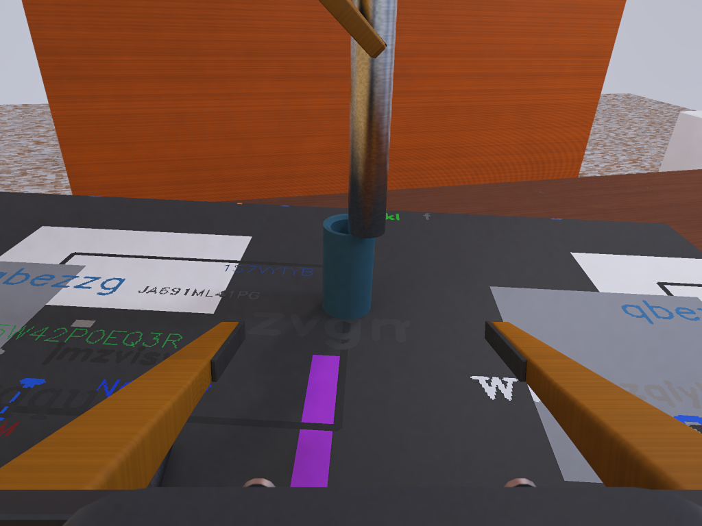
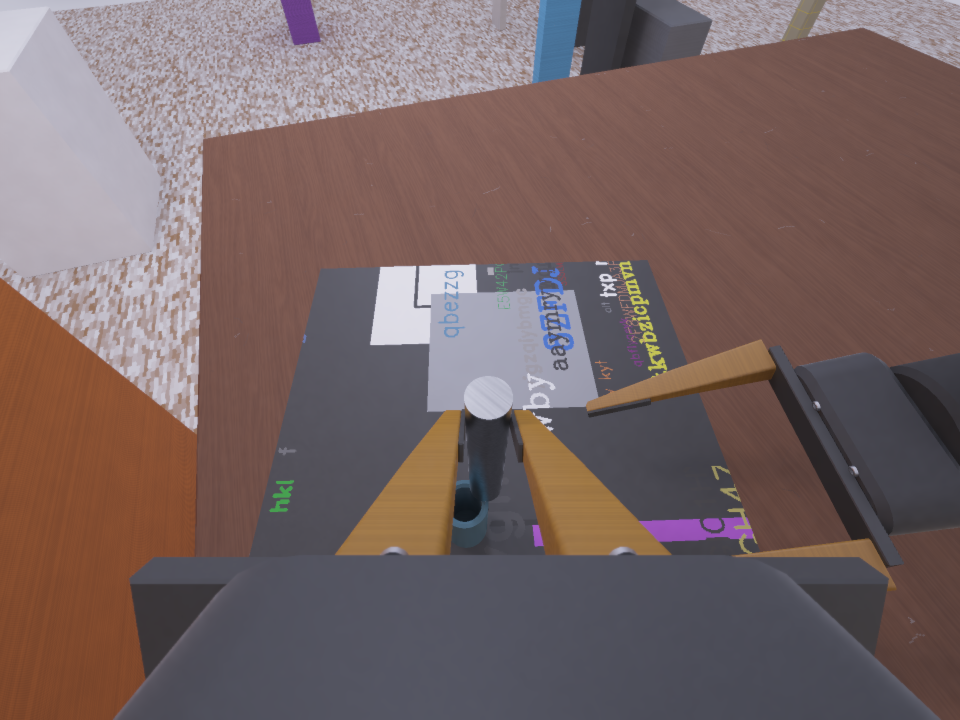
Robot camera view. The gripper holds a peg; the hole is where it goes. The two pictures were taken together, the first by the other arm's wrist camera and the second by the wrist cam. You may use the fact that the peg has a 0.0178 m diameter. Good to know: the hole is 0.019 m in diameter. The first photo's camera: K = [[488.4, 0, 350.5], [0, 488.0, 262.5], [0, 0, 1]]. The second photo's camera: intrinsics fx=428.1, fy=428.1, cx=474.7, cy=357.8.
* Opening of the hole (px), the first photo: (349, 224)
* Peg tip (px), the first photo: (366, 230)
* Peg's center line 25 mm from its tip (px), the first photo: (368, 179)
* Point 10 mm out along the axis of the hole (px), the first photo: (350, 205)
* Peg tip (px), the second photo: (485, 485)
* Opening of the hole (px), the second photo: (464, 503)
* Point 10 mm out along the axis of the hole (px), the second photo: (464, 497)
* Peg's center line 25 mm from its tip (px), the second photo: (486, 470)
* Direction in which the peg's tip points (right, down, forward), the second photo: [0.01, 0.56, 0.83]
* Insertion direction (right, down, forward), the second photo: [0.00, 0.57, 0.82]
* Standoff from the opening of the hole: 2.9 mm
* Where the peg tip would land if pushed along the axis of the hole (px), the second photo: (485, 487)
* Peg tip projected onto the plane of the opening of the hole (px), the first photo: (366, 235)
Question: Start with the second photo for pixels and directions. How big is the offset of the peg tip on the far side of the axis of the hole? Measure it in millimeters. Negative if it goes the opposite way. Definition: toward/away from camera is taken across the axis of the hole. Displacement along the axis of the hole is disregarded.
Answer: 8.8
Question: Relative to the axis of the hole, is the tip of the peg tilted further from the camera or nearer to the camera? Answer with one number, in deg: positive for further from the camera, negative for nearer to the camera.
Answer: 1.1
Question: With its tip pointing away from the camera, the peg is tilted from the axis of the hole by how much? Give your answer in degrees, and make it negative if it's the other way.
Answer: 1.1
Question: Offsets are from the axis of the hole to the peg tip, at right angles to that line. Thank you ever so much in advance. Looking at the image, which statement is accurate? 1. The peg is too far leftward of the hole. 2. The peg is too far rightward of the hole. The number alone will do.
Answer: 2
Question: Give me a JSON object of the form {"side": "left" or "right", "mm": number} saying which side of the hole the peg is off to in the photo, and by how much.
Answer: {"side": "right", "mm": 11.7}
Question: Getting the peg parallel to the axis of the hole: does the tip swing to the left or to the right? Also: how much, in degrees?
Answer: 0.4 degrees left
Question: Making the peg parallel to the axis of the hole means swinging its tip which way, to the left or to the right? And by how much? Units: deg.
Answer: 0.4 degrees left
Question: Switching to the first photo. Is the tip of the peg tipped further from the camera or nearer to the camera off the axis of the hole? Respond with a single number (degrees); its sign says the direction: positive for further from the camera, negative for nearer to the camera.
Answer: -0.4
